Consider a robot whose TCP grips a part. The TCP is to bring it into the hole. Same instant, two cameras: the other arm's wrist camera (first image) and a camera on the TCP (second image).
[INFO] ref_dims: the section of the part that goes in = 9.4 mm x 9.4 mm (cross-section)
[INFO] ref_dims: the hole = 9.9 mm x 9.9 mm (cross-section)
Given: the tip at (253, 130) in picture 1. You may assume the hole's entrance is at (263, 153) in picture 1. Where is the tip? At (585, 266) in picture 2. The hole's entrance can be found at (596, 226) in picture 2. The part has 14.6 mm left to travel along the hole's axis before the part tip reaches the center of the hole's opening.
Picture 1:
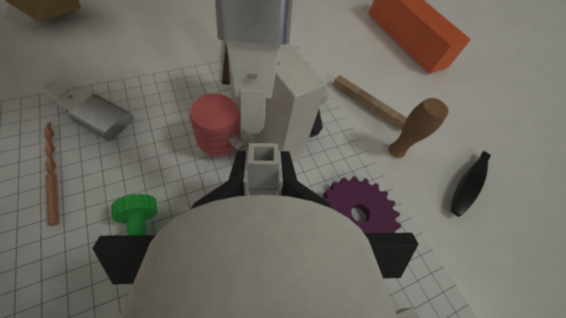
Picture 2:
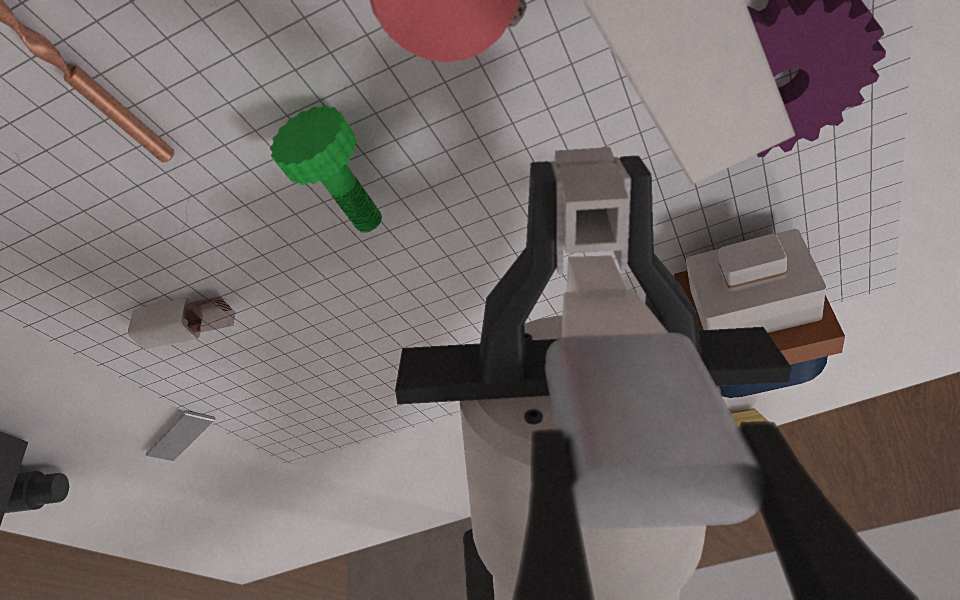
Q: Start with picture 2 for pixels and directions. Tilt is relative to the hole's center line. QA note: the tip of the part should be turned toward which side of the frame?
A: Right
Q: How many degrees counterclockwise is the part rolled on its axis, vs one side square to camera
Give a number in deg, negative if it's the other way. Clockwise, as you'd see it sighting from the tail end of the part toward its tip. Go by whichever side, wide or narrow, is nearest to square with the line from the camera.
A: -20
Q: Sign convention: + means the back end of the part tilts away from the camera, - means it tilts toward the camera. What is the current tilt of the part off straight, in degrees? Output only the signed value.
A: -10
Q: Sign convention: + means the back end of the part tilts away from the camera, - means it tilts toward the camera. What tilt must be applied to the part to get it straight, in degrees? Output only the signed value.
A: +10
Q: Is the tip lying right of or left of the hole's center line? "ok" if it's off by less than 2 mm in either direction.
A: Left
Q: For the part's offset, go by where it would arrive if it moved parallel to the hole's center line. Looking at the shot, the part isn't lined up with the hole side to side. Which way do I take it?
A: Right
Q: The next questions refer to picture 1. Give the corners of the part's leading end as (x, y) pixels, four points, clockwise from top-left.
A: (248, 127), (259, 128), (258, 133), (247, 133)
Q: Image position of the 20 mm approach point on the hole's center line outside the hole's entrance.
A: (263, 119)
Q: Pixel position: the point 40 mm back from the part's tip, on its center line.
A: (254, 32)
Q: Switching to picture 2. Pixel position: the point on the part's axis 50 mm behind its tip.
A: (634, 404)
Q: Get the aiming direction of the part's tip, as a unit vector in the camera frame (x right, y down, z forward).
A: [-0.03, -0.47, 0.88]
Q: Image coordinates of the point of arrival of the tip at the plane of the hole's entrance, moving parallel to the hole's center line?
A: (577, 231)
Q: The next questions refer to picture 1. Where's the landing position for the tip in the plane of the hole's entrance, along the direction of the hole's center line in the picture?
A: (254, 154)
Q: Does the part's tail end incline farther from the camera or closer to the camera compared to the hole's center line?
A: Farther
